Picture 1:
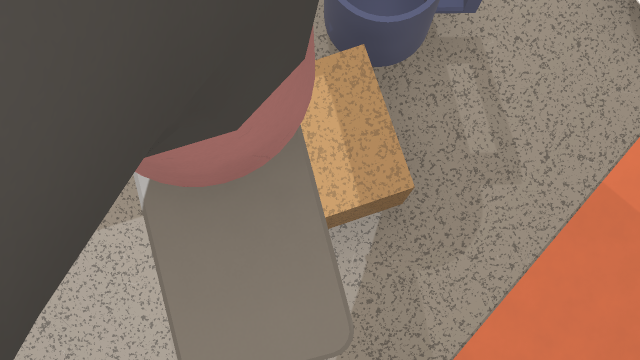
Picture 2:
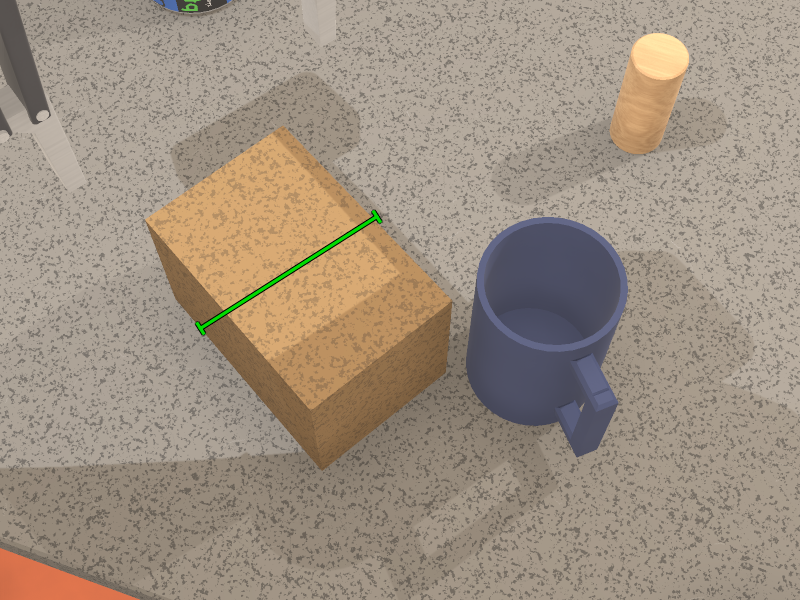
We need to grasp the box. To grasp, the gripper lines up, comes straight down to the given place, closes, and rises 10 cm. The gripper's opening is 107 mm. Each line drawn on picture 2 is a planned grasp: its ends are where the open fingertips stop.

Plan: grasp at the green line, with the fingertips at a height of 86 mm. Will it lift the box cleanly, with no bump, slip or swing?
Yes.

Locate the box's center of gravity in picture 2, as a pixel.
(302, 299)
